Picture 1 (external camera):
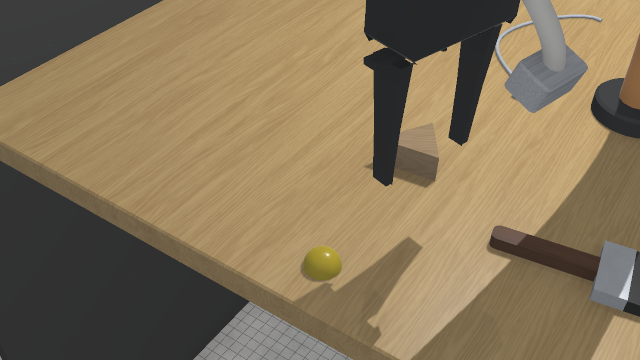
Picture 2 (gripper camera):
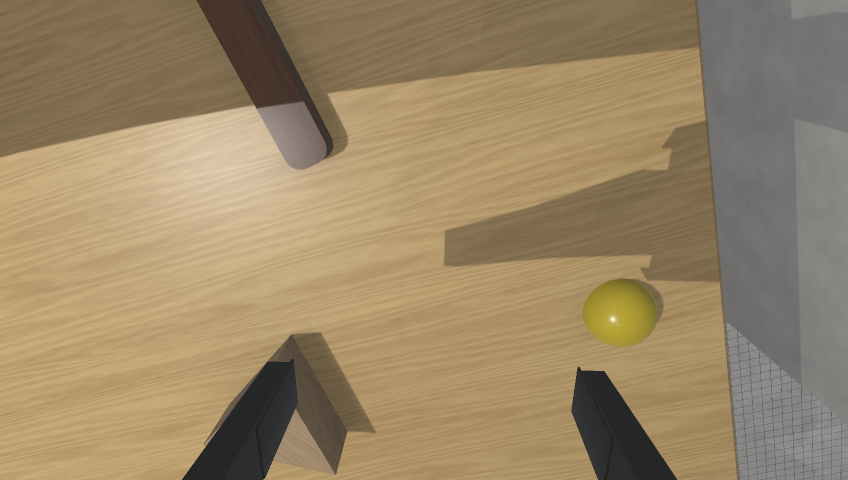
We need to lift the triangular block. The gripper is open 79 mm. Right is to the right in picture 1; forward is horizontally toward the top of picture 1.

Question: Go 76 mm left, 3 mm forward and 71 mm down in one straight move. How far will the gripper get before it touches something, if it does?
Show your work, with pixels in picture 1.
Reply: Path of the gripper's tip: [421, 160] to [324, 219]
Height above the table: 83 mm to 12 mm
Nothing is in the way.
Answer: All the way
